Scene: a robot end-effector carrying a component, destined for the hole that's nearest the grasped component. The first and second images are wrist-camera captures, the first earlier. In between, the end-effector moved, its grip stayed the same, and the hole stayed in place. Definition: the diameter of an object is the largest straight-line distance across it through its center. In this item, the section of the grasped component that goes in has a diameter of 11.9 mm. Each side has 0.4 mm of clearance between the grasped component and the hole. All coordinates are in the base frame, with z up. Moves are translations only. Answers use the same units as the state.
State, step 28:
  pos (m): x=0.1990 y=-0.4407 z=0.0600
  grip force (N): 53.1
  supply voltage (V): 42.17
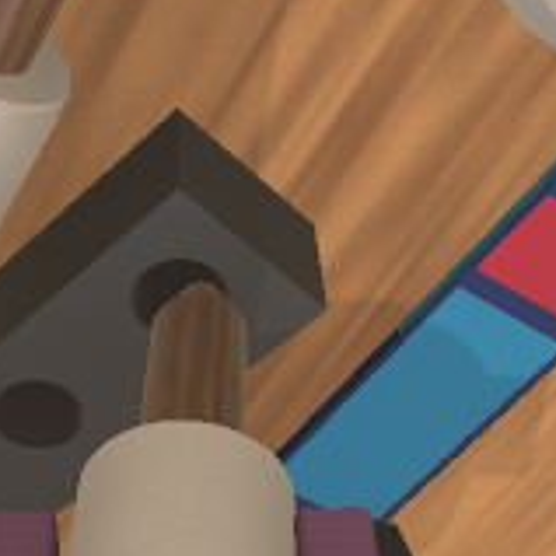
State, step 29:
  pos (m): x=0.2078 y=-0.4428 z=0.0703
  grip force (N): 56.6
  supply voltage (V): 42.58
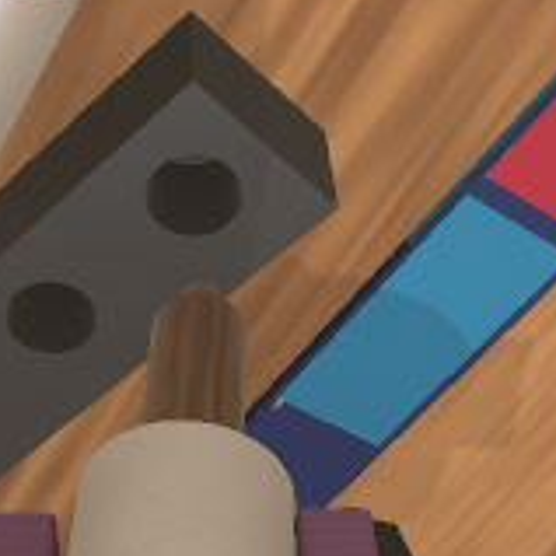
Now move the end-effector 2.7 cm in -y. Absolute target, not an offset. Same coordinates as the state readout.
x=0.2078 y=-0.4698 z=0.0703
